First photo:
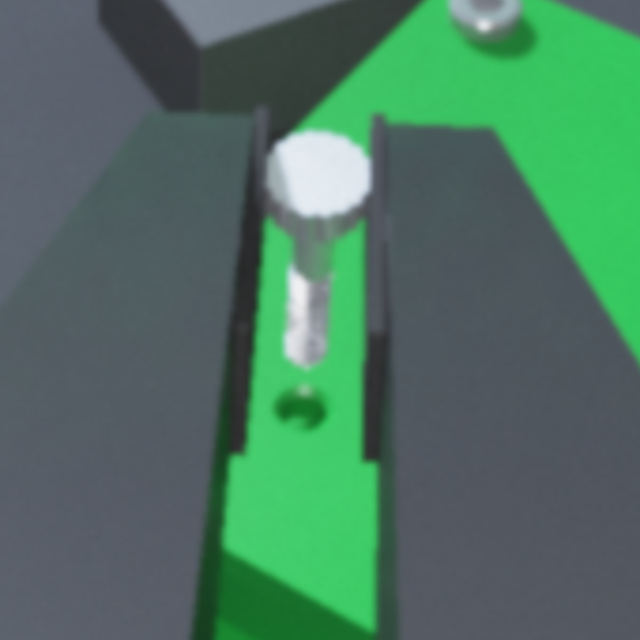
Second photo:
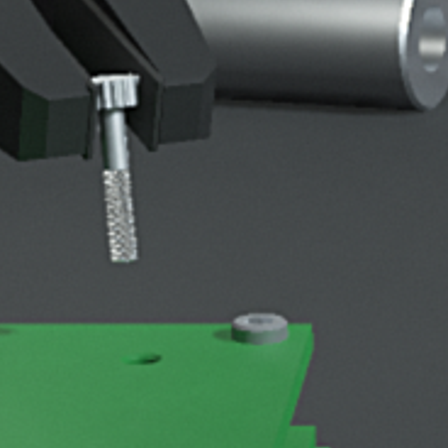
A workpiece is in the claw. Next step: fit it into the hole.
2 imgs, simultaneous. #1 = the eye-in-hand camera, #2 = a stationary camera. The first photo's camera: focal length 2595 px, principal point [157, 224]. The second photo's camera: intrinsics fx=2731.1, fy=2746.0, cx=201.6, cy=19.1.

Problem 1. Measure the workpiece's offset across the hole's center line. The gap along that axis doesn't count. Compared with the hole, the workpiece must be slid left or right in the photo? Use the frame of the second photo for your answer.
Right

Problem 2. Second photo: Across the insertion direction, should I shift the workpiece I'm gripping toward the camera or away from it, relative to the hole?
I should shift it toward the camera.

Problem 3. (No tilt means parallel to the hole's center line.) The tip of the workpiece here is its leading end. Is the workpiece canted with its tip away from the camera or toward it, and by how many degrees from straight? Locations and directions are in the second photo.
Tip toward the camera, 6.2°

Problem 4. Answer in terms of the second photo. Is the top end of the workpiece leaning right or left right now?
Left

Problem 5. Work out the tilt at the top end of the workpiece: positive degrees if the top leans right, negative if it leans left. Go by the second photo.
-3.1°
